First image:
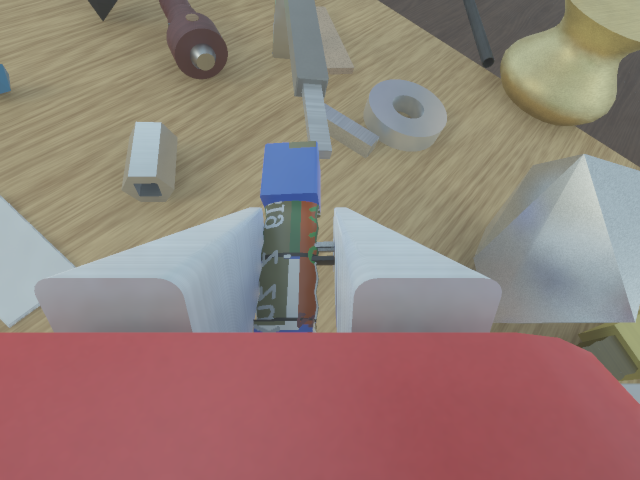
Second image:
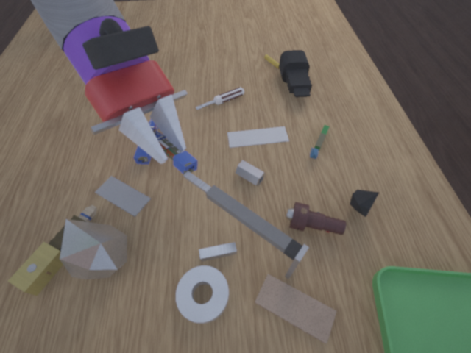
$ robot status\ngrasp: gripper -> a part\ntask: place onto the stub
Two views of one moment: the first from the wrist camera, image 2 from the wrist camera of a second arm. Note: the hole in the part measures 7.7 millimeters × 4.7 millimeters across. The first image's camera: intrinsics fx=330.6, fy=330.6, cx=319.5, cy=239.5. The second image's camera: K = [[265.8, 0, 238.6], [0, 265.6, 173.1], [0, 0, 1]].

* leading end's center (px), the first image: (294, 156)
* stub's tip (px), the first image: (320, 154)
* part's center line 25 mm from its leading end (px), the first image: (291, 220)
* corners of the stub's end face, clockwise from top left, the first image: (311, 150), (332, 150), (329, 159), (309, 158)
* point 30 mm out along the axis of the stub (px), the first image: (331, 230)
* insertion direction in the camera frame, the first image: [-0.11, -0.88, 0.46]
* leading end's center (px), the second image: (191, 168)
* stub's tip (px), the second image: (186, 174)
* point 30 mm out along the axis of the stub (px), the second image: (166, 160)
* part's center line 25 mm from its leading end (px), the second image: (177, 155)
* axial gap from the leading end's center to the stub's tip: 1.1 mm
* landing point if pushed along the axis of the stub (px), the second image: (192, 168)
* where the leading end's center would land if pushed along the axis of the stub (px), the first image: (293, 154)
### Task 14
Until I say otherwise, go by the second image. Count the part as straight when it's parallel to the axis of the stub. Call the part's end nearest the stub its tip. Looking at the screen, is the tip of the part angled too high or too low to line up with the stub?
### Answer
Too low
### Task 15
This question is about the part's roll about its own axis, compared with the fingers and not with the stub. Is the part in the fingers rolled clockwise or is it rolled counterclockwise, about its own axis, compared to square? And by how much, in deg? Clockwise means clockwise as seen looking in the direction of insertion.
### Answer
5 degrees counterclockwise
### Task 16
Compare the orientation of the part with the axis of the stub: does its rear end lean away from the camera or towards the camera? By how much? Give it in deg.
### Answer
3 degrees away
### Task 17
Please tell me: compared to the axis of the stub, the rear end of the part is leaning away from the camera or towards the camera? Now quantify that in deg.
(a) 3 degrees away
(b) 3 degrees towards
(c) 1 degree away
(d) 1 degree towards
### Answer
a
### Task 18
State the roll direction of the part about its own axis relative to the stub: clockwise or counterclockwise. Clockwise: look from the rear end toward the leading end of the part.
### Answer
counterclockwise
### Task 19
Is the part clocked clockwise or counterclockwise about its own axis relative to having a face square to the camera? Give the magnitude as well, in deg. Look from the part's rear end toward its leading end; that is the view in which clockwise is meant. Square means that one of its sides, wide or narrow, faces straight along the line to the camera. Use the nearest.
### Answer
Can't tell exactly from this view: probably between 23 degrees counterclockwise and 52 degrees counterclockwise. I'd look again from closer, or from another side.
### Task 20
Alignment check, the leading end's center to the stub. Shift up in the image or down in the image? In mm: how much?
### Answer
8.6 mm down
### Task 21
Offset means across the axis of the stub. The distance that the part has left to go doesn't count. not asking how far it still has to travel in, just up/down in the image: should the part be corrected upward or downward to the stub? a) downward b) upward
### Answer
a
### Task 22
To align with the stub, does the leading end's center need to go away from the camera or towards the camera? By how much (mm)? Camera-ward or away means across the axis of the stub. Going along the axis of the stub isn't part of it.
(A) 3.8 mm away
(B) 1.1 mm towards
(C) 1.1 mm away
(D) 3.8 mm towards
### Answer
D
